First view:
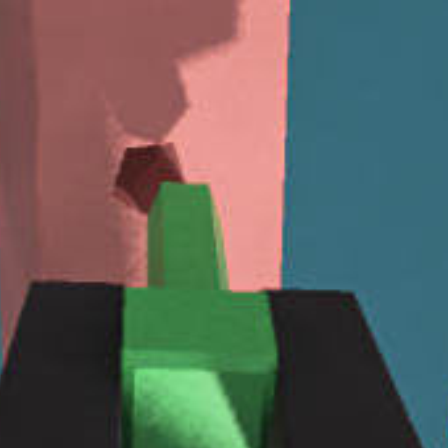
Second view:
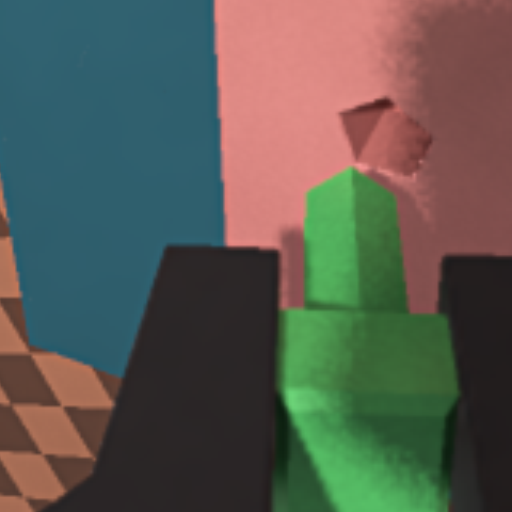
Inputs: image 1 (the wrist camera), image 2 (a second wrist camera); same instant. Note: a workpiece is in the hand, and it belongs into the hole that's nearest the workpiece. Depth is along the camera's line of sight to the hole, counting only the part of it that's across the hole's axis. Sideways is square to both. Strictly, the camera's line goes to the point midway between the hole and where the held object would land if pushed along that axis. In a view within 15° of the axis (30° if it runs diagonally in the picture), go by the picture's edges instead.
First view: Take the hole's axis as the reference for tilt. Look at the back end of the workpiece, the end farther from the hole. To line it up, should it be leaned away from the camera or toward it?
Away

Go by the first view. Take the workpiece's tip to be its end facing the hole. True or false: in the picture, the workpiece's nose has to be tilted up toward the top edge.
False

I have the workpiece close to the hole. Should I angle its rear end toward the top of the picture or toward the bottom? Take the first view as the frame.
Top

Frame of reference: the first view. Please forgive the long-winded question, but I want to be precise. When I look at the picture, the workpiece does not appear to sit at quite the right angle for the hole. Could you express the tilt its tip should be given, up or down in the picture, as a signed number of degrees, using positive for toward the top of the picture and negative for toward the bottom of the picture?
-22°
